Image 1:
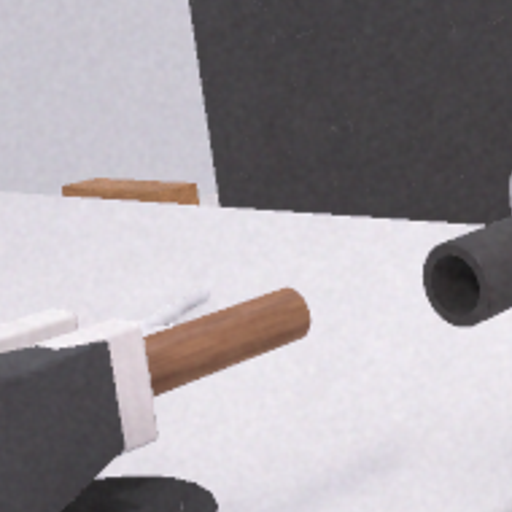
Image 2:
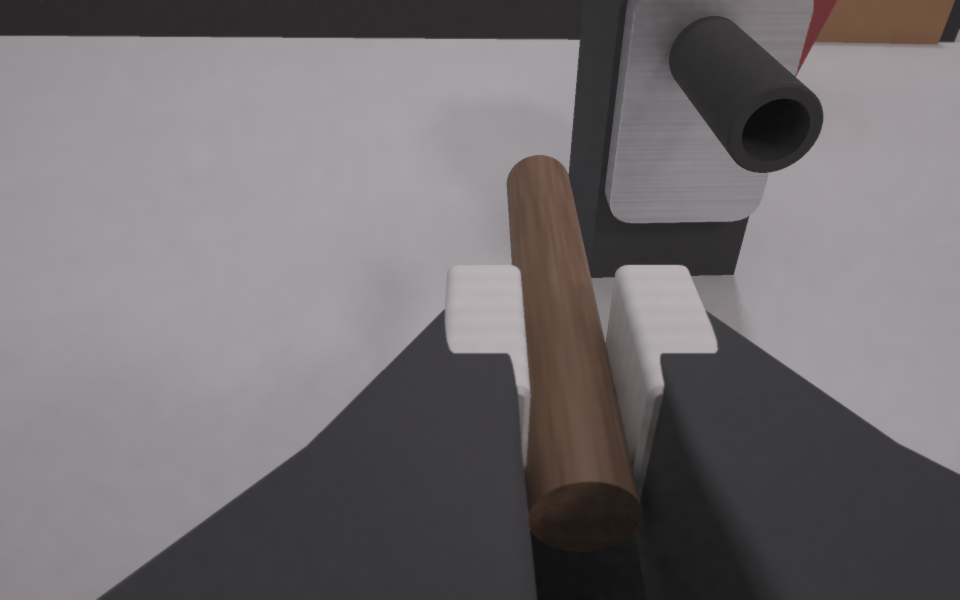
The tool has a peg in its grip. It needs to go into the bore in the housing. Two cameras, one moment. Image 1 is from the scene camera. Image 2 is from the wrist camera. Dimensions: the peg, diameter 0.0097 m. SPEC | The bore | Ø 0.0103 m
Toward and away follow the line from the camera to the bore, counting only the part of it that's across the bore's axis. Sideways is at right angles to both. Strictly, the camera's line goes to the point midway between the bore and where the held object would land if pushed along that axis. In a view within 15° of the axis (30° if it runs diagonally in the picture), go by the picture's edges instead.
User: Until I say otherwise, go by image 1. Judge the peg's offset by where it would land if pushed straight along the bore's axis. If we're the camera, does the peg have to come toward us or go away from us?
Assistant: toward us
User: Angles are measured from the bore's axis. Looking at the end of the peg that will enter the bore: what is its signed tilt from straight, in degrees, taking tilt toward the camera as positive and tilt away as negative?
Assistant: 2°
